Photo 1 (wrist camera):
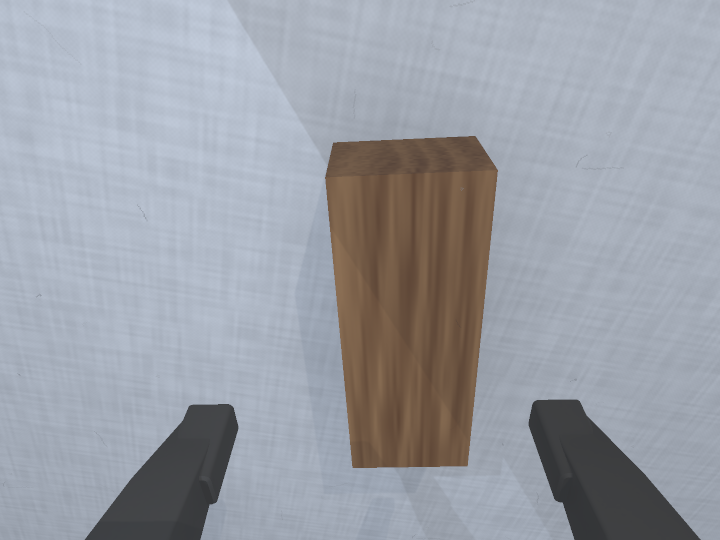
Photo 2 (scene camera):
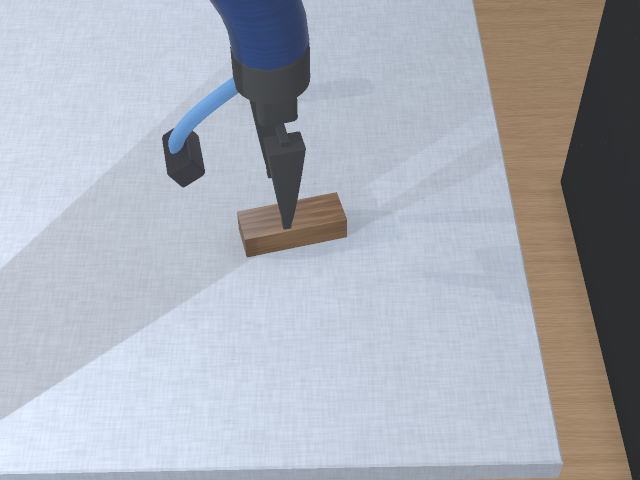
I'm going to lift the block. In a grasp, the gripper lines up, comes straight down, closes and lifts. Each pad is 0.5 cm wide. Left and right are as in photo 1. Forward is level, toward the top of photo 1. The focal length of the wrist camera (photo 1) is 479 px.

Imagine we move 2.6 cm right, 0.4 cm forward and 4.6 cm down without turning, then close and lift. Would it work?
No.

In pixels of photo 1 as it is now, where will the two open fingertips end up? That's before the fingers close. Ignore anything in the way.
[363, 282] and [579, 277]

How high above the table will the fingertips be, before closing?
1.8 cm

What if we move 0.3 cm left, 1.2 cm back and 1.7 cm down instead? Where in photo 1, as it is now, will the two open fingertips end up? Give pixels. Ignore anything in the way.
[246, 396] and [488, 393]

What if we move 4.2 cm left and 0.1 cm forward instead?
[36, 410] and [323, 407]

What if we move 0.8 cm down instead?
[245, 387] and [519, 383]
